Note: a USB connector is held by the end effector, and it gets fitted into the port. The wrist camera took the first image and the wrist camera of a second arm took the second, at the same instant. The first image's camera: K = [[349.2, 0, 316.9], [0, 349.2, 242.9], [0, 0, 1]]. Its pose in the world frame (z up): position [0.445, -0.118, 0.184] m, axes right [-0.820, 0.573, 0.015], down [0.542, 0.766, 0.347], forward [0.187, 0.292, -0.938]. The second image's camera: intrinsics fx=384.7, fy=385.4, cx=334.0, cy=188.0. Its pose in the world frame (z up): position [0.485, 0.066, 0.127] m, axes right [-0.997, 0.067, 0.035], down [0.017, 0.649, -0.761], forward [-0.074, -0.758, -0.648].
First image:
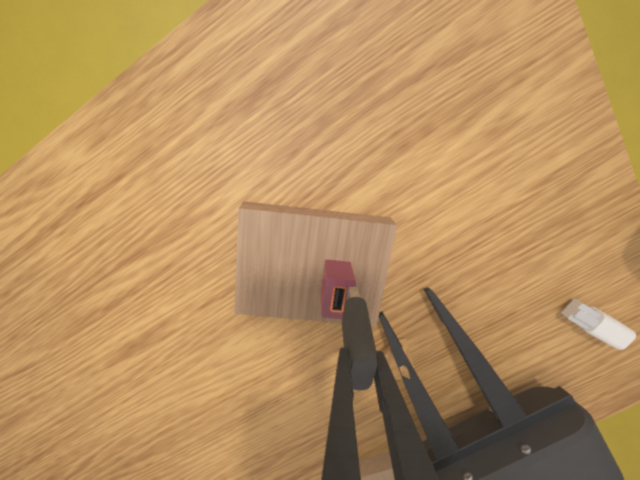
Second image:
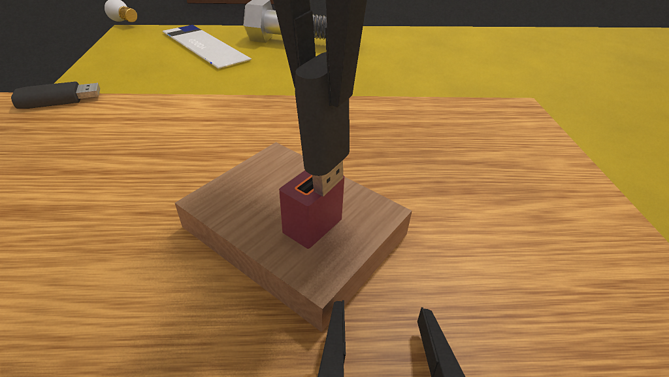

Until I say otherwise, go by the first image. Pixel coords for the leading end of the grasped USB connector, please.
x=351, y=297
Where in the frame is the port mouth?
x=338, y=299
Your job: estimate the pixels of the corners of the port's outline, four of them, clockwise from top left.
x=335, y=287, x=345, y=288, x=341, y=310, x=331, y=310
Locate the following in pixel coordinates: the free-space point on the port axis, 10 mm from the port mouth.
x=340, y=310
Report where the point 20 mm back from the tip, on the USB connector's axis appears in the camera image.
x=355, y=325
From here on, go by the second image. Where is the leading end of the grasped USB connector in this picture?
x=328, y=184
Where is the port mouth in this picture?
x=312, y=182
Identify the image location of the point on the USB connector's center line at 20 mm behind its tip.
x=326, y=141
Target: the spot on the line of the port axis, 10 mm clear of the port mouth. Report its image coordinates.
x=312, y=160
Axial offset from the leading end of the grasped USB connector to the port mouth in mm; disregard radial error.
0.8 mm
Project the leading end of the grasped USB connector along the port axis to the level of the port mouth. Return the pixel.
x=328, y=186
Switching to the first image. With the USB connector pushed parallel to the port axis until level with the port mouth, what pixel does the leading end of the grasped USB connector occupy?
x=351, y=296
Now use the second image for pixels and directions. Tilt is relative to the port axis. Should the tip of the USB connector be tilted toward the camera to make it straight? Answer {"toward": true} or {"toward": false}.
{"toward": true}
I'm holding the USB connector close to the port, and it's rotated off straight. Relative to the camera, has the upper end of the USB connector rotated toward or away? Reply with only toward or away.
toward
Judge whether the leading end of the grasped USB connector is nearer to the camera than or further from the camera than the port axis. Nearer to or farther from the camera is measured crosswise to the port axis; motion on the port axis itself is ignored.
nearer
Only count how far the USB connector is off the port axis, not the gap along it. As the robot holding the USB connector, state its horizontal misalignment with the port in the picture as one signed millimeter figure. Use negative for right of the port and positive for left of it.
-5.9 mm
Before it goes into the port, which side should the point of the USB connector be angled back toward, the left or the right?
It should be angled back toward the left.
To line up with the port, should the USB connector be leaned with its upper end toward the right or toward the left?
Its upper end should be leaned toward the right.
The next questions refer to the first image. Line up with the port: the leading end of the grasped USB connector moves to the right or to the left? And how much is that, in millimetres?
left, 6.2 mm
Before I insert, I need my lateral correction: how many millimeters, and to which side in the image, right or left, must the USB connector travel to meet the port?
6.2 mm, left
